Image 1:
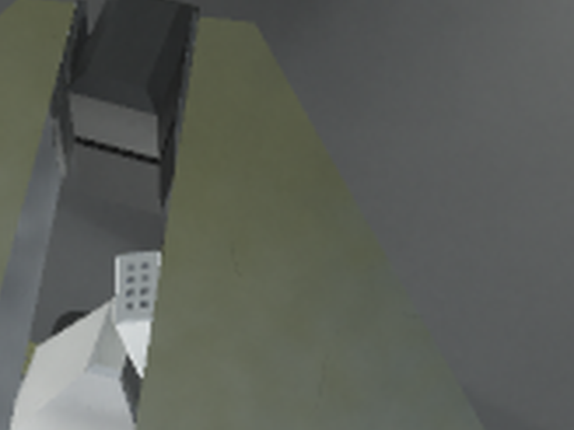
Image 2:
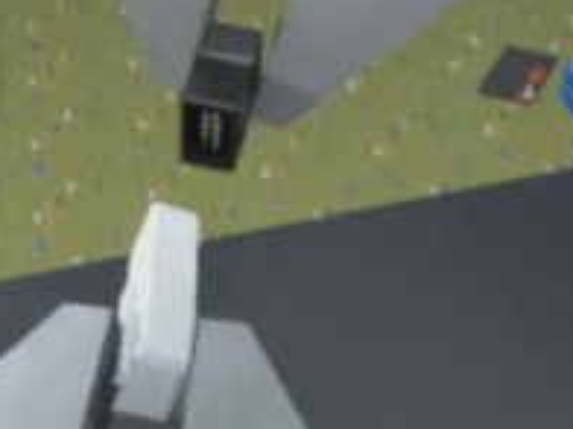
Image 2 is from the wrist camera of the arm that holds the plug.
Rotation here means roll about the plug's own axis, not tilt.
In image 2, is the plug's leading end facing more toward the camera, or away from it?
away
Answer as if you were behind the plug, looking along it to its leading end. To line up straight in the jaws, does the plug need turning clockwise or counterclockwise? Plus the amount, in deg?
counterclockwise, 19°
